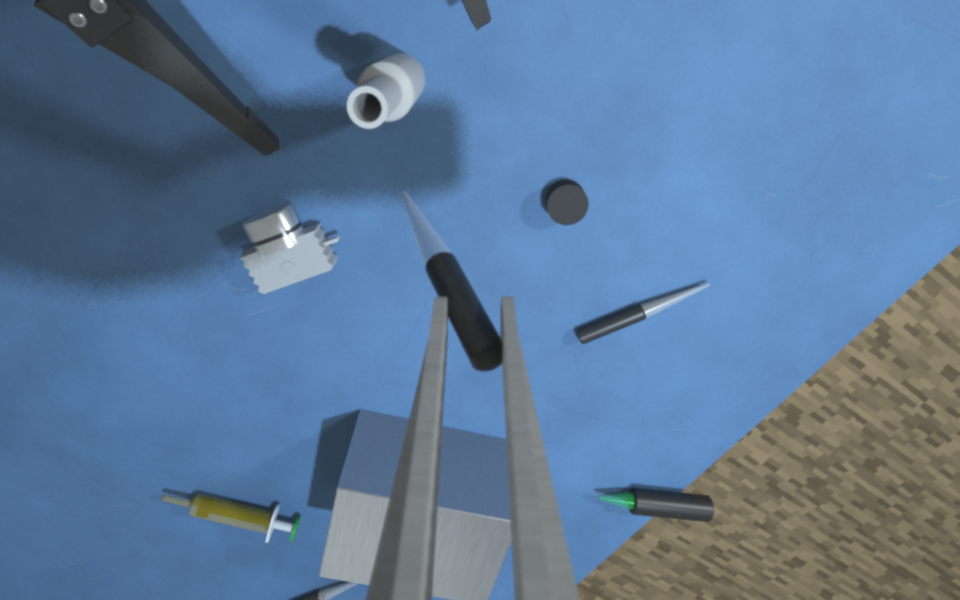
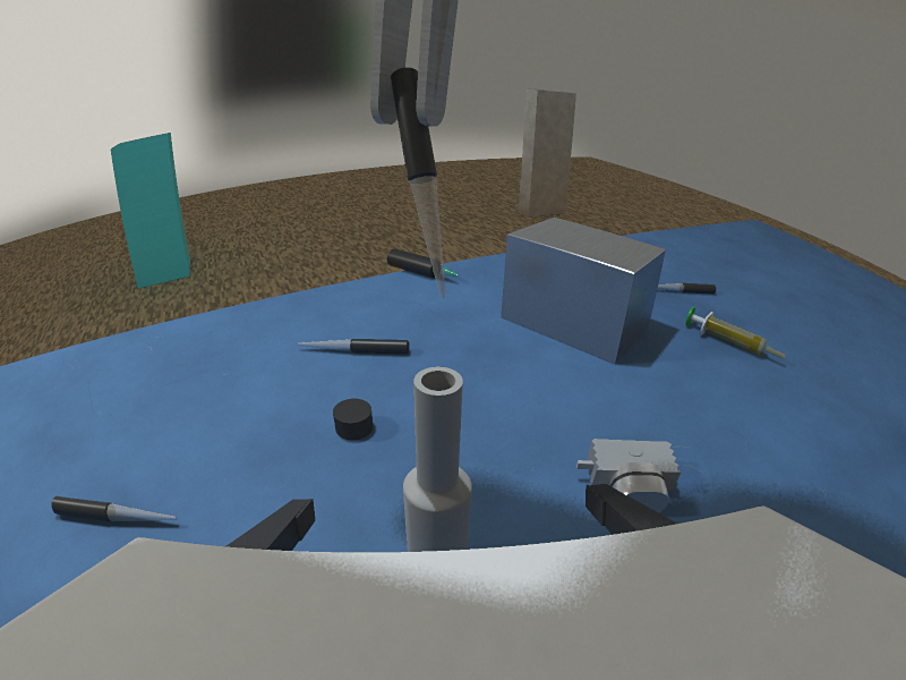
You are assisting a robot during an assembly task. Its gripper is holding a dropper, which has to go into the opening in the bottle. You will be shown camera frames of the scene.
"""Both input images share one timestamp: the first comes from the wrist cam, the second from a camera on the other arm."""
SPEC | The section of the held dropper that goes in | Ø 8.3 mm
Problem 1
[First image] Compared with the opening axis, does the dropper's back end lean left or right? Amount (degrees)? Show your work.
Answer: Tip at (403, 193)
50 mm back along its center line: (455, 292)
If it were straight, that would be at (380, 248)
The difference has a component of 70.1 px right
At about 3.9 px/mm, that's 70.1 / 3.9 = 18.0 mm
Its back end leans asin(18.0 / 50) = 21° that way, so its tip points left
Answer: 21° right
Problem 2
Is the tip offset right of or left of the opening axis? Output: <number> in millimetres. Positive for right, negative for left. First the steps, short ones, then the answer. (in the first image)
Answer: Tip at (403, 193), opening at (367, 107)
Gap along the axis ≈ 11.3 mm
Pushed straight in, it lands at (407, 184)
Its miss has a component of 34.6 px right
Scale that way ≈ 3.02 px/mm
Offset = 34.6 / 3.02 = 11.5 mm
Answer: 11.5
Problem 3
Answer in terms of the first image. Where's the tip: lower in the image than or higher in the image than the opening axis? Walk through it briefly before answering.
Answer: Tip at (403, 193), opening at (367, 107)
Gap along the axis ≈ 11.3 mm
Pushed straight in, it lands at (407, 184)
Its miss has a component of 76.4 px down in the image
Scale that way ≈ 3.06 px/mm
Offset = 76.4 / 3.06 = 25.0 mm
Answer: Lower
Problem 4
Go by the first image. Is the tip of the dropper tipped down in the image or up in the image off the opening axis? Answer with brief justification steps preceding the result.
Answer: Tip at (403, 193)
50 mm back along its center line: (455, 292)
If it were straight, that would be at (380, 248)
The difference has a component of 52.8 px down in the image
At about 3.59 px/mm, that's 52.8 / 3.59 = 14.7 mm
Its back end leans asin(14.7 / 50) = 17° that way, so its tip points up in the image
Answer: Up
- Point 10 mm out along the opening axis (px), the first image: (361, 112)
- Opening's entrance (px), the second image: (438, 380)
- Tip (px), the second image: (443, 297)
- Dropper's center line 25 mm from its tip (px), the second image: (429, 217)
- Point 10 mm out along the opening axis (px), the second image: (438, 348)
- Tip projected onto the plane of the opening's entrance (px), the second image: (442, 329)
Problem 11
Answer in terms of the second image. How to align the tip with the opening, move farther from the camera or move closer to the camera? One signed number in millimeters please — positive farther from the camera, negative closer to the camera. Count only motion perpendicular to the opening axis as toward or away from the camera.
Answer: -27.5
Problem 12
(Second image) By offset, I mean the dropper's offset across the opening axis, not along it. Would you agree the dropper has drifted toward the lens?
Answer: No
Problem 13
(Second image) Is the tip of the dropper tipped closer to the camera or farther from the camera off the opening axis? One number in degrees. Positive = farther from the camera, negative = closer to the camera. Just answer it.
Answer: -26
